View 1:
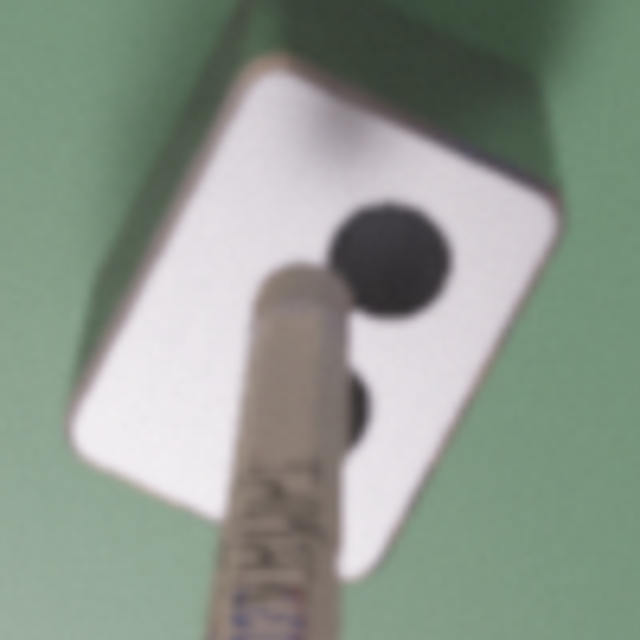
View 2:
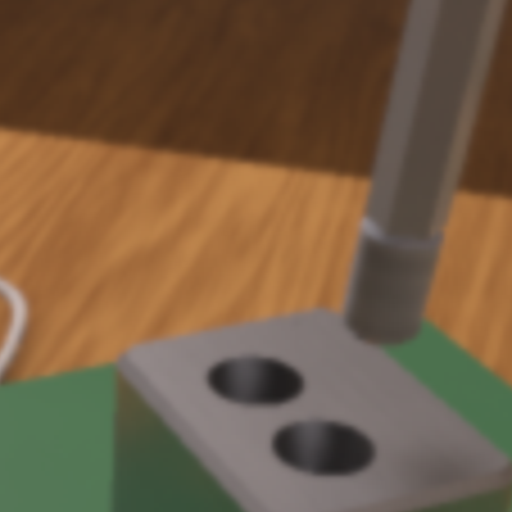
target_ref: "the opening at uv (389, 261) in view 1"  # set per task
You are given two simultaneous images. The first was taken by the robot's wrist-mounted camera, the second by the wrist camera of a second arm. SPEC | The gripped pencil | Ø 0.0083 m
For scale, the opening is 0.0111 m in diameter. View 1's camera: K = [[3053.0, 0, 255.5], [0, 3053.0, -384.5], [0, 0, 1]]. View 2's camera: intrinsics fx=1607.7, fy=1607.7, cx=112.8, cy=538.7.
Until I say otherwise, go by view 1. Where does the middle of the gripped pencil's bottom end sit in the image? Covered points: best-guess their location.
(301, 306)
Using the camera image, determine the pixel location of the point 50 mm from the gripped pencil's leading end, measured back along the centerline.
(280, 547)
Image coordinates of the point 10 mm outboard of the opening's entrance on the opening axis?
(390, 309)
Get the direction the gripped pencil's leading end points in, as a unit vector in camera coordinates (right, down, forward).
[0.04, -0.09, 1.00]
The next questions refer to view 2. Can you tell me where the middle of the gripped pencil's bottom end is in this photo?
(378, 330)
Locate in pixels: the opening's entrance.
(323, 447)
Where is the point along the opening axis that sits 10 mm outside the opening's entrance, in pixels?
(333, 365)
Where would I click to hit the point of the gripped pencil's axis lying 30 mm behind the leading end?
(445, 53)
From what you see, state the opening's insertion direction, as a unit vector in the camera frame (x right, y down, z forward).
[-0.03, 0.81, 0.59]
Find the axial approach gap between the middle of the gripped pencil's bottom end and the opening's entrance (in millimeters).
11 mm
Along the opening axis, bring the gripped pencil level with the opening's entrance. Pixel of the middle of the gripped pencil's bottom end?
(365, 422)
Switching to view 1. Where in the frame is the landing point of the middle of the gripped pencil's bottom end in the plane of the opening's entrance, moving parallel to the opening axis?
(304, 252)
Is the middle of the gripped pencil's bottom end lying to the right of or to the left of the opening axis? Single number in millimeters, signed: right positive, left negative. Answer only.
-7
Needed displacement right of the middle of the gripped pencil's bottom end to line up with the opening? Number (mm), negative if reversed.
7
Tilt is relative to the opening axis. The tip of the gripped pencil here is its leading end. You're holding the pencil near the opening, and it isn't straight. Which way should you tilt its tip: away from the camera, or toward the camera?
toward
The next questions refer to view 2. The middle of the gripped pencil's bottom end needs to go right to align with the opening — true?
No
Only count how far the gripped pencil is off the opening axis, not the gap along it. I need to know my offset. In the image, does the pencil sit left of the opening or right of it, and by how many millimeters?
Right of it, 4 mm
